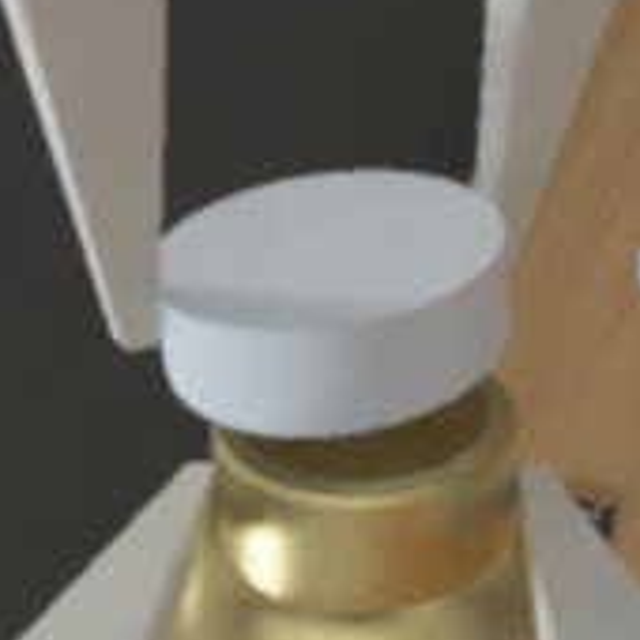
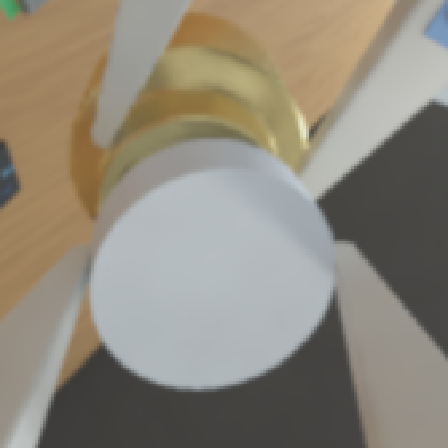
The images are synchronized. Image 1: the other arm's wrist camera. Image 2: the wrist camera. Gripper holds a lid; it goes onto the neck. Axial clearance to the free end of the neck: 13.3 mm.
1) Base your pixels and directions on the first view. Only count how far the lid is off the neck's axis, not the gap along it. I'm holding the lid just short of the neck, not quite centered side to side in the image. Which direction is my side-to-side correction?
Rightward.

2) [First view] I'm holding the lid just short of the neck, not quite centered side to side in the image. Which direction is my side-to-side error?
Leftward.

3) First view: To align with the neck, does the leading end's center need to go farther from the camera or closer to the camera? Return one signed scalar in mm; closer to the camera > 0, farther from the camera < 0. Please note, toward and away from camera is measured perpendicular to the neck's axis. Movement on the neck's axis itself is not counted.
+1.3

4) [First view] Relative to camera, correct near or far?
Near

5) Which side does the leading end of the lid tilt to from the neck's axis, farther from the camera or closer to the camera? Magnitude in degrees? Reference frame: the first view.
4 deg farther

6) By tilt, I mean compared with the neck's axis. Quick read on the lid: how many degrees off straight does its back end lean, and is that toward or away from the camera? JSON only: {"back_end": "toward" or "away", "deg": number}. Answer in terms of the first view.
{"back_end": "toward", "deg": 4}
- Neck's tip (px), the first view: (366, 405)
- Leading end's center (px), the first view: (340, 330)
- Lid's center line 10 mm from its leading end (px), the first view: (333, 276)
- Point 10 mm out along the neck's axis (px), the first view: (365, 351)
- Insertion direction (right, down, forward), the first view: [0.00, 0.95, 0.31]
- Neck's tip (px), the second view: (192, 205)
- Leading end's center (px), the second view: (205, 242)
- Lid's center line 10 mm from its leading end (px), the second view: (212, 265)
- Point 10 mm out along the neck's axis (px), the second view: (193, 225)
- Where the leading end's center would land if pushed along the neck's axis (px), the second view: (203, 214)
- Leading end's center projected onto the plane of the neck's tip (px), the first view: (342, 402)

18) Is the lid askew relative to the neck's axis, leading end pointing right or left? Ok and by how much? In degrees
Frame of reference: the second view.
7 deg left
